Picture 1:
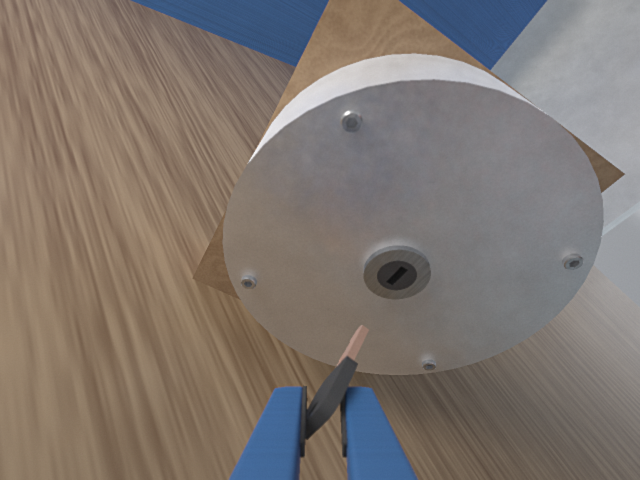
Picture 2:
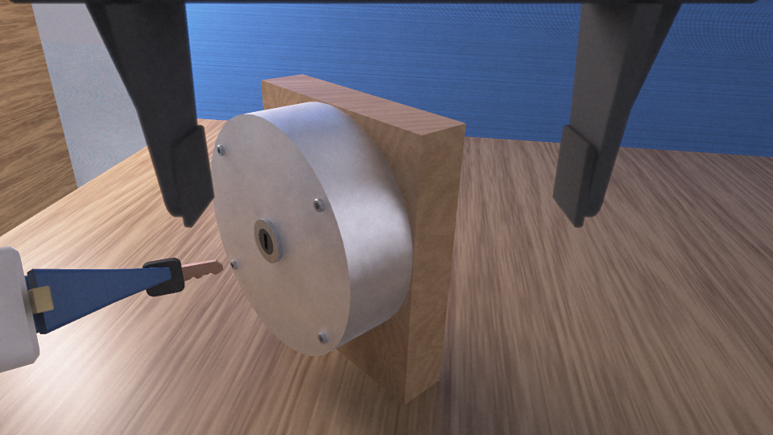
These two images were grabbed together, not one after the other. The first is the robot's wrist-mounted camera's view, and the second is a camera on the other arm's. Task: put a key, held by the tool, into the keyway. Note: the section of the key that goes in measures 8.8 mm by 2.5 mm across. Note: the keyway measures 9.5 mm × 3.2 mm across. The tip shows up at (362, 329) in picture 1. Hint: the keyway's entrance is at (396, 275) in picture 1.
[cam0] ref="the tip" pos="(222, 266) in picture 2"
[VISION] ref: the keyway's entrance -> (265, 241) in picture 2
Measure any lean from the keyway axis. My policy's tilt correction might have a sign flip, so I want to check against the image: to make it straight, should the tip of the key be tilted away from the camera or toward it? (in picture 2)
The tip should be tilted away from the camera.
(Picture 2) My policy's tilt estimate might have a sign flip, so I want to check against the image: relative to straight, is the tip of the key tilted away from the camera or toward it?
The tip is tilted toward the camera.
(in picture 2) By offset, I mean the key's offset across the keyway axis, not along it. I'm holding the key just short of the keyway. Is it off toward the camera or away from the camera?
It's off away from the camera.
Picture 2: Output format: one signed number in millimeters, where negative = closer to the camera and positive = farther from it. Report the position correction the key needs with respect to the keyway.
-13.0
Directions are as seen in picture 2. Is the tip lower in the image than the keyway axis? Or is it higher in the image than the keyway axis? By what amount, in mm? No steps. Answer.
Lower, 4.6 mm
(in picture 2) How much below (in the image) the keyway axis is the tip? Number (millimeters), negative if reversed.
4.6
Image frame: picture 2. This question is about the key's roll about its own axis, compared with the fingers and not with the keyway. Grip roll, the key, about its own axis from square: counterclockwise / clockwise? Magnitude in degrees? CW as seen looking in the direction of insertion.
Clockwise, 28°
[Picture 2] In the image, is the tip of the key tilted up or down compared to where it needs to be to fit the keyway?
down
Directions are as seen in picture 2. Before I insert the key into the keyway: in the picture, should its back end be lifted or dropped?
Dropped
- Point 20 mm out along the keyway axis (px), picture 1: (402, 316)
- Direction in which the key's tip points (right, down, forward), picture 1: [0.40, -0.40, 0.82]
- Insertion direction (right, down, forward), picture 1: [0.08, -0.60, 0.80]
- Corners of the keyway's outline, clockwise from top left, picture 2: (263, 232), (266, 235), (268, 250), (264, 248)
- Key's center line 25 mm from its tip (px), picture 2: (173, 275)
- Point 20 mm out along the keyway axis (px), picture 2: (232, 253)
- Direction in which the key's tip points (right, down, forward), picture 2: [0.94, -0.15, 0.32]
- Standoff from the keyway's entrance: 22.1 mm
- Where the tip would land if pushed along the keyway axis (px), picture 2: (259, 253)
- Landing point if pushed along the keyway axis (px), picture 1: (361, 284)
